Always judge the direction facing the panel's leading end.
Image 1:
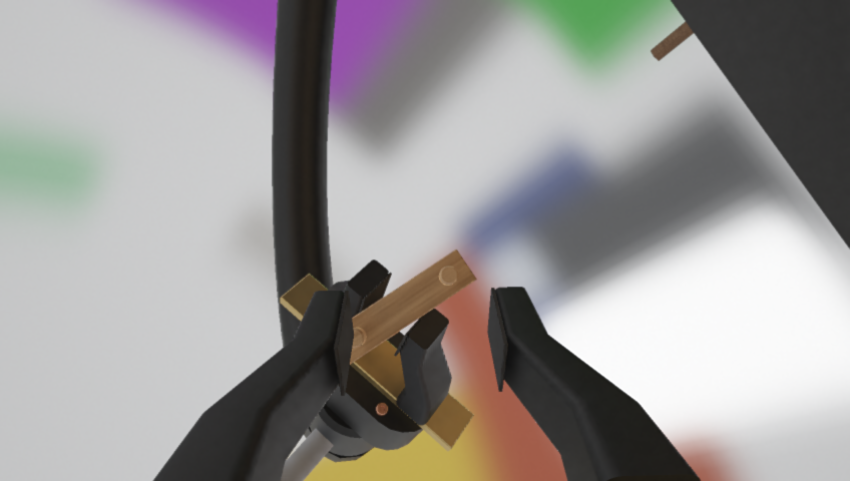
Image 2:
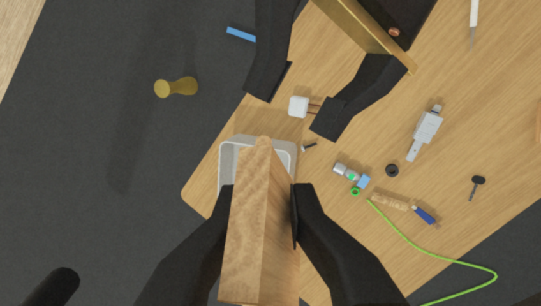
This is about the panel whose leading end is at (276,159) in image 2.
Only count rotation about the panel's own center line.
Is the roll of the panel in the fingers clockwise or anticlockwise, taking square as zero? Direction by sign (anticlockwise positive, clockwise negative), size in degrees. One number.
-17
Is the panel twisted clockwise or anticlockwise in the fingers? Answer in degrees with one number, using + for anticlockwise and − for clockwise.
-17
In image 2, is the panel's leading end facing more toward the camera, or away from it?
away
